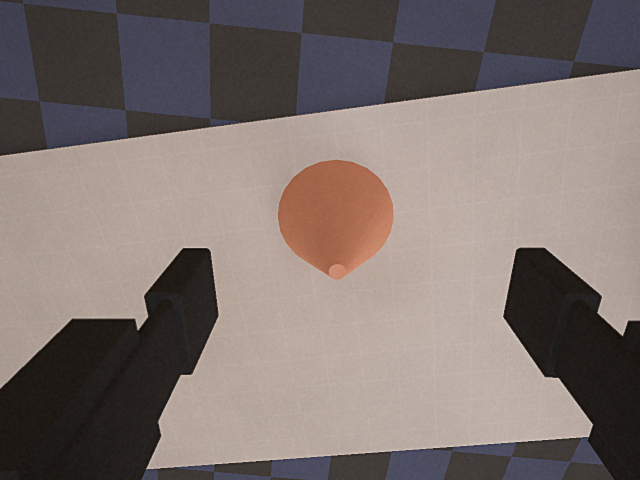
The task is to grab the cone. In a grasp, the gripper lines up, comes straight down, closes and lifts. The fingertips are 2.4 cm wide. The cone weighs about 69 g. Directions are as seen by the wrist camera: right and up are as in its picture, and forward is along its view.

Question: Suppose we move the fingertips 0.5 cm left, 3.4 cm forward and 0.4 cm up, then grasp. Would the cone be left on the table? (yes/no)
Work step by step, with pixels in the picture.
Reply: Open fingertips: (223, 266) and (457, 266)
Their height above the table: 5.8 cm
Way in: clear.
The fingers overlap it by 0.6 cm from their tips.
Width at the pads: 1.1 cm
Once gripped, the pads press on it about 25° from head-on.
Weight: about 69 g
Center of mass: (335, 229), 0.1 cm horizontally from the middle of where it's gripped
The pads can hold that.
Answer: no
